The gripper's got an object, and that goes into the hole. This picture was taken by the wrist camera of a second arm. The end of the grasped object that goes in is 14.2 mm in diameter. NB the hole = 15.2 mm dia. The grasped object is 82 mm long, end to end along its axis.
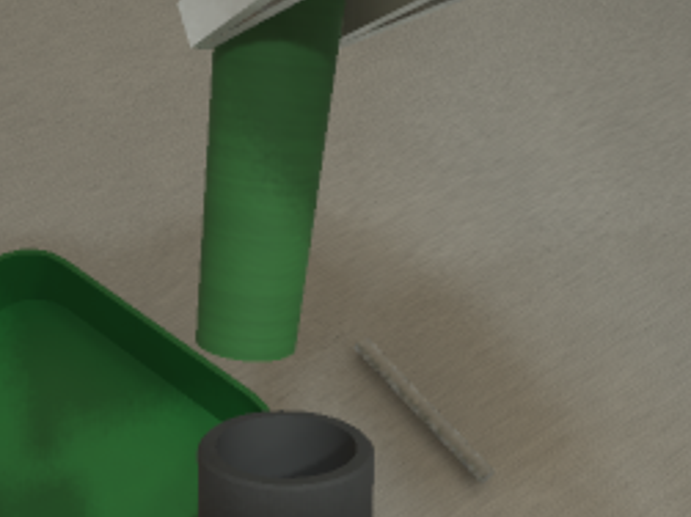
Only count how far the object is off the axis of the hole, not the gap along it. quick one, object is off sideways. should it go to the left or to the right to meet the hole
to the right
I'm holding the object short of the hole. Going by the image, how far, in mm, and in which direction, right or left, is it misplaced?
4.6 mm, left
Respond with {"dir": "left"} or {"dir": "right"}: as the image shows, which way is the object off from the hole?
{"dir": "left"}
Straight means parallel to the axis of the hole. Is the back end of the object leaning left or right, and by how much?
Right, 5°
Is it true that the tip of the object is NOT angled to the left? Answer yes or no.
no
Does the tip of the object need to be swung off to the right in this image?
Yes.
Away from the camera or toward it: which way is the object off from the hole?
away
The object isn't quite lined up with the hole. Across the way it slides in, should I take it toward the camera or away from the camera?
toward
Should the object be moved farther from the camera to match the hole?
No
